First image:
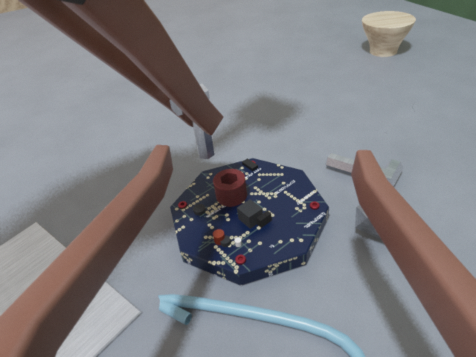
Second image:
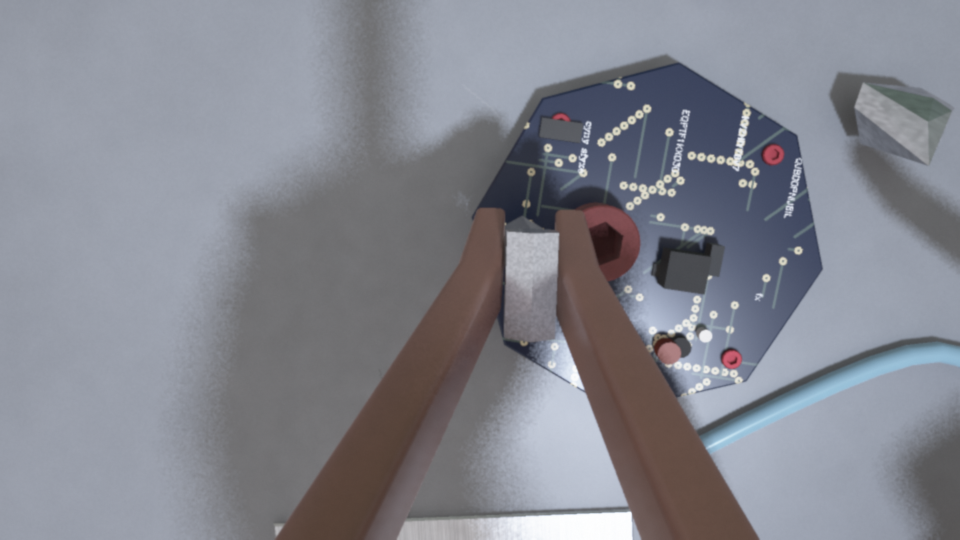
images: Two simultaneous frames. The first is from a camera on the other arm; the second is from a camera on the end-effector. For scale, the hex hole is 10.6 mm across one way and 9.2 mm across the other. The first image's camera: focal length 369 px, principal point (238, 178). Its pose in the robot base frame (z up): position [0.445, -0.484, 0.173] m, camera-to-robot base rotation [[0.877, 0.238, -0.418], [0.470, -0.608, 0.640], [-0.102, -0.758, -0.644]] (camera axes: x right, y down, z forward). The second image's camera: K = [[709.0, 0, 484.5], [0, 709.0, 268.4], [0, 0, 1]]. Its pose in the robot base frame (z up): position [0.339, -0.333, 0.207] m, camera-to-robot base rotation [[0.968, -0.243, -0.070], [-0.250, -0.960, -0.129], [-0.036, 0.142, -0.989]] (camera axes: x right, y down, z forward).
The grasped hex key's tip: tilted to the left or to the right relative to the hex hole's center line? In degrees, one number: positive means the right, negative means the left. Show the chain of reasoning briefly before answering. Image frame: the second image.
Tip at (521, 237)
30 mm back along its center line: (528, 254)
If it were straight, that would be at (523, 254)
The difference has a component of 4.9 px to the right
At about 5.5 px/mm, that's 4.9 / 5.5 = 0.9 mm
Its rear end leans asin(0.9 / 30) = 2° that way, so its tip points to the left
=> -2
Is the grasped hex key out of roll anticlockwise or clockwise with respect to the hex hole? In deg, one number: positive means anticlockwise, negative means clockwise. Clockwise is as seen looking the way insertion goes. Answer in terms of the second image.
7
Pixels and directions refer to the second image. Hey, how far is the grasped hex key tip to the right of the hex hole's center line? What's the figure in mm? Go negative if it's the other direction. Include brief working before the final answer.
Tip at (521, 237), hex hole at (602, 244)
Gap along the axis ≈ 6.9 mm
Pushed straight in, it lands at (520, 234)
Its miss has a component of 81.2 px to the left
Scale that way ≈ 4.3 px/mm
Offset = 81.2 / 4.3 = 18.9 mm
=> -18.9
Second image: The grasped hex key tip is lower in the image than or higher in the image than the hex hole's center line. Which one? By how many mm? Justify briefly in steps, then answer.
Tip at (521, 237), hex hole at (602, 244)
Gap along the axis ≈ 6.9 mm
Pushed straight in, it lands at (520, 234)
Its miss has a component of 8.7 px toward the top of the picture
Scale that way ≈ 4.27 px/mm
Offset = 8.7 / 4.27 = 2.0 mm
=> 2.0 mm higher
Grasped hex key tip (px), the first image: (206, 155)
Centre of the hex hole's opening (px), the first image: (229, 178)
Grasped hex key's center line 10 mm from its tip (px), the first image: (204, 140)
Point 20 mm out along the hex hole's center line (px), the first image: (224, 149)
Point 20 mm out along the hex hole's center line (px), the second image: (614, 254)
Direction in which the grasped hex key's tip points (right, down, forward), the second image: [0.01, -0.14, 0.99]
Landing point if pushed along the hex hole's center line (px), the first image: (208, 164)
